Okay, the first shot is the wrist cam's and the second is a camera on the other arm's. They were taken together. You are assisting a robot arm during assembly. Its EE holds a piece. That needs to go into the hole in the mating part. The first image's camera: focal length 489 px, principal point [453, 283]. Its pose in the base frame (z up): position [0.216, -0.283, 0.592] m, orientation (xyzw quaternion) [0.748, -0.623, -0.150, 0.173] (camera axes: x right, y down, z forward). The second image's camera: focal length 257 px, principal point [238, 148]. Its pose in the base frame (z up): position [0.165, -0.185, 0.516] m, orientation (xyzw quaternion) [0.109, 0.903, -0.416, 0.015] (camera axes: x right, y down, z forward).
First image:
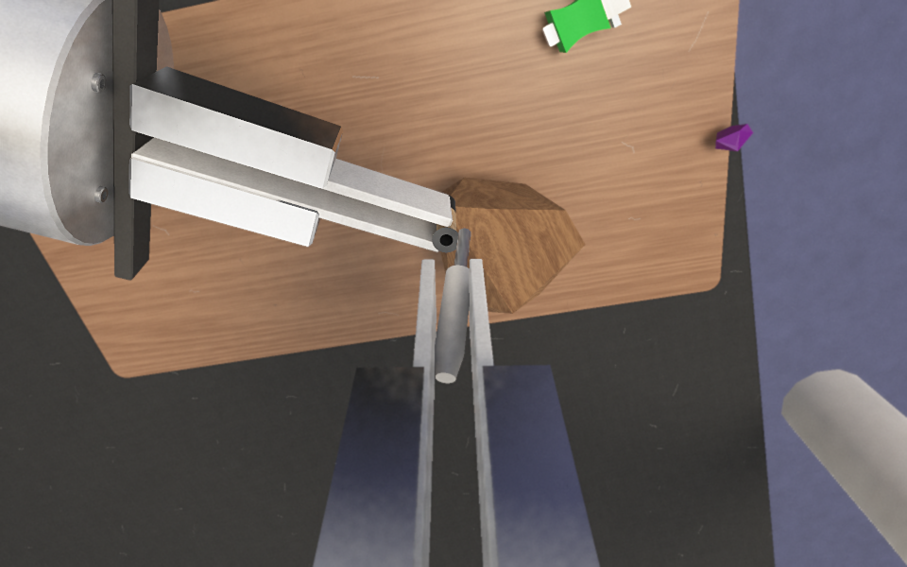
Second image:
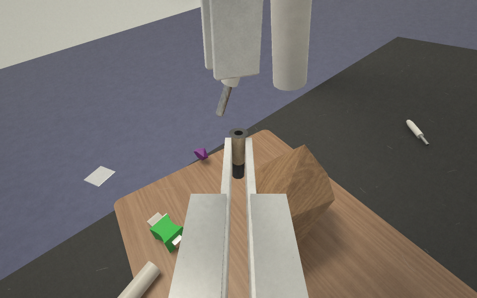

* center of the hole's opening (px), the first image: [446, 240]
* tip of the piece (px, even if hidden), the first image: [465, 231]
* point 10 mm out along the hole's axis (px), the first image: [446, 255]
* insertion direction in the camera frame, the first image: [-0.01, -0.57, 0.82]
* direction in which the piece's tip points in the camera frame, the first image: [0.11, -0.77, 0.63]
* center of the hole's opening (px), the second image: [238, 133]
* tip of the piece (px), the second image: [219, 115]
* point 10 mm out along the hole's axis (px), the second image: [238, 116]
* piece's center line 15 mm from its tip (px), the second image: [227, 88]
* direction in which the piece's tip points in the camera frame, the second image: [-0.30, 0.75, 0.59]
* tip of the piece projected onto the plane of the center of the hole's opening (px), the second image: [219, 130]
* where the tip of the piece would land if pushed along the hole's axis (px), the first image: [464, 218]
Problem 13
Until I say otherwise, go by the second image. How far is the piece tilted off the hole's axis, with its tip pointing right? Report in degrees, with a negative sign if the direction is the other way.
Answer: -17
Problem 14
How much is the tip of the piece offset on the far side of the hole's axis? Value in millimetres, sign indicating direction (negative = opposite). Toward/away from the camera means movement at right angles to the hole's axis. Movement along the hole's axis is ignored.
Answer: 3
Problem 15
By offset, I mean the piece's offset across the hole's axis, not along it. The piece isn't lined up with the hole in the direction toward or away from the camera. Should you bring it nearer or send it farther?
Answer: Nearer
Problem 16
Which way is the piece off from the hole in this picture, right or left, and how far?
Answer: Left, 10 mm
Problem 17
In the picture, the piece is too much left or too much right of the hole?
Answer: Too much left
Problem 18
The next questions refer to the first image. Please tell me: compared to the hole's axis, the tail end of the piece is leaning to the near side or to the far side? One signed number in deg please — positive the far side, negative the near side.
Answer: 16
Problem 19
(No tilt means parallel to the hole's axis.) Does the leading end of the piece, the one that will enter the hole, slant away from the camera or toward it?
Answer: toward
